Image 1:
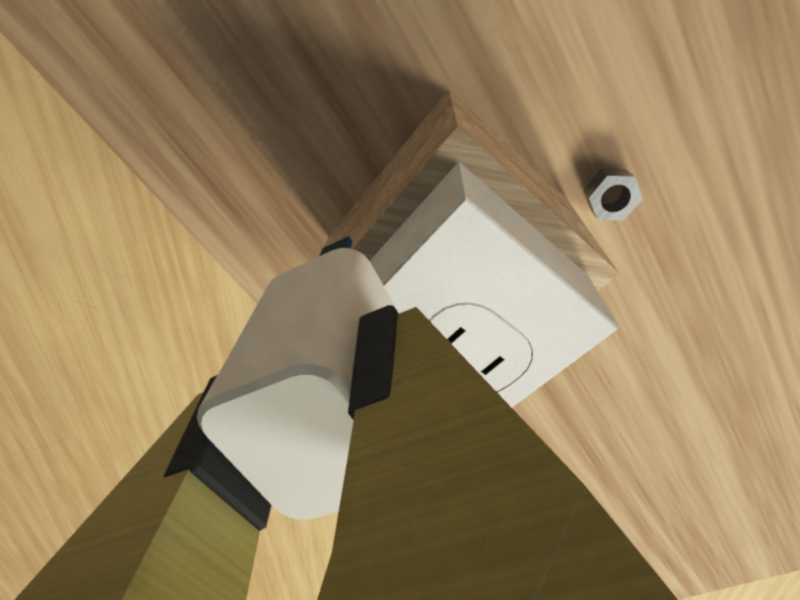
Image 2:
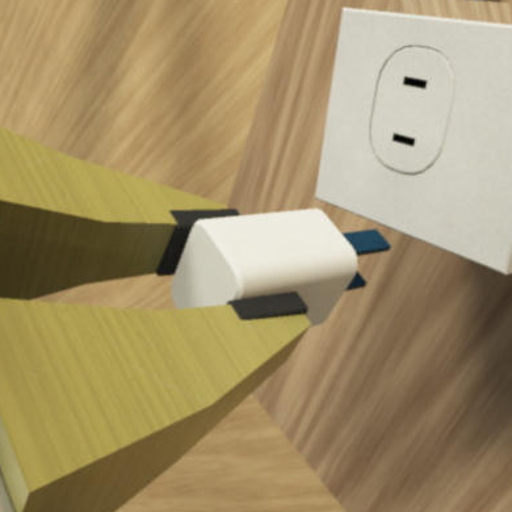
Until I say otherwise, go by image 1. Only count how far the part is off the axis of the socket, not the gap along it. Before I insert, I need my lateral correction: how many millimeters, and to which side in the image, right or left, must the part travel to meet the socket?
27.6 mm, right
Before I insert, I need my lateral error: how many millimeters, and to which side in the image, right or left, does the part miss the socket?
27.6 mm, left
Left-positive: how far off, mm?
27.6 mm
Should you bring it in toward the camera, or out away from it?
Out away from it
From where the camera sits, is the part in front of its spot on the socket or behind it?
in front
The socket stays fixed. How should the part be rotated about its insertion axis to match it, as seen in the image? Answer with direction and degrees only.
counterclockwise 24 degrees
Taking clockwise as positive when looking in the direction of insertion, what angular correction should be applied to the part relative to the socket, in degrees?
-24°
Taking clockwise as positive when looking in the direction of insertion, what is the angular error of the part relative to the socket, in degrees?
24°
